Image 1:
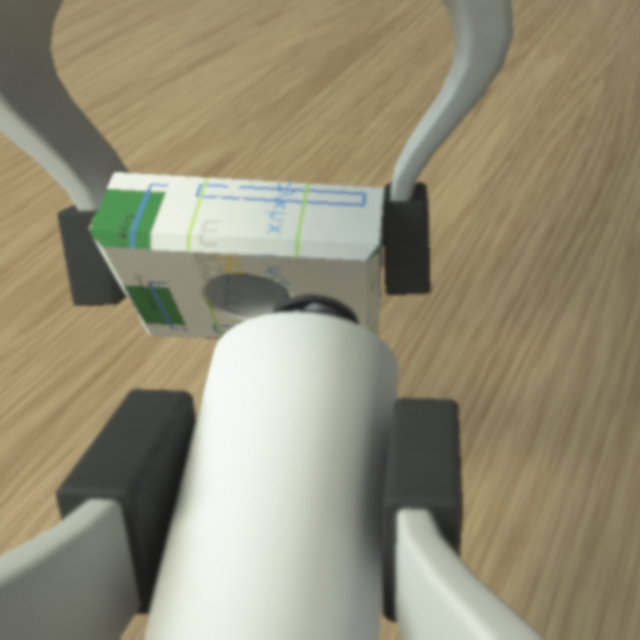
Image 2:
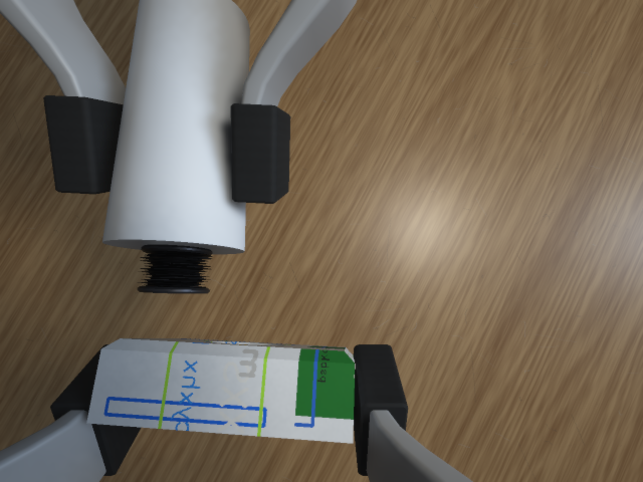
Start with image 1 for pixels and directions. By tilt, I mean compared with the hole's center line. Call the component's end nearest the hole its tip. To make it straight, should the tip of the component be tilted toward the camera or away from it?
The tip should be tilted 8° toward the camera.
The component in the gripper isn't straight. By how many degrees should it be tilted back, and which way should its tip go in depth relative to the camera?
8°, tip toward the camera
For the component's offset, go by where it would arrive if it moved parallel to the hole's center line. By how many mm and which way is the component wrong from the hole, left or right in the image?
12.8 mm right
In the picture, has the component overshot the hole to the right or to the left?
It has overshot to the right.
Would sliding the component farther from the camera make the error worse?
No
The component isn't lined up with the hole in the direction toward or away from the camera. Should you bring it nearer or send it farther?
Farther
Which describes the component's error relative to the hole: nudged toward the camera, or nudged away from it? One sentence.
It's nudged toward the camera.
